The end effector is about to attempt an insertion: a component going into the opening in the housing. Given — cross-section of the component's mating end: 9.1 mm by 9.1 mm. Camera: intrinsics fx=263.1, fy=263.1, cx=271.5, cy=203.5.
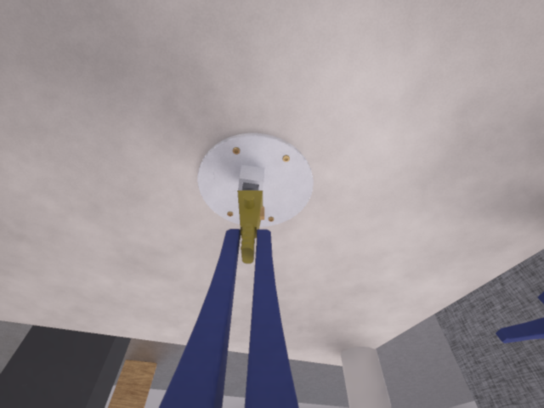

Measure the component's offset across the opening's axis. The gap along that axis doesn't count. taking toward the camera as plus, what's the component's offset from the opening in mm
-1.4 mm
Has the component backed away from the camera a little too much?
Yes
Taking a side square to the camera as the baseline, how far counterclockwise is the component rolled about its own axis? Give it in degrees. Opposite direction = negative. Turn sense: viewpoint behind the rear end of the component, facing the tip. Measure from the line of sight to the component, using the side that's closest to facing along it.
5
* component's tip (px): (251, 193)
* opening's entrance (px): (250, 189)
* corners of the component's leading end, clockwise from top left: (243, 187), (258, 187), (258, 199), (244, 199)
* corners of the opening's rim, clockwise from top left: (242, 182), (259, 184), (257, 196), (241, 194)
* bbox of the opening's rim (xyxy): [241, 182, 259, 196]
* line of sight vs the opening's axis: 39°
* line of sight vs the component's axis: 40°
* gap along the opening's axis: 1.9 mm
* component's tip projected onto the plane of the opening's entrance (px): (251, 191)
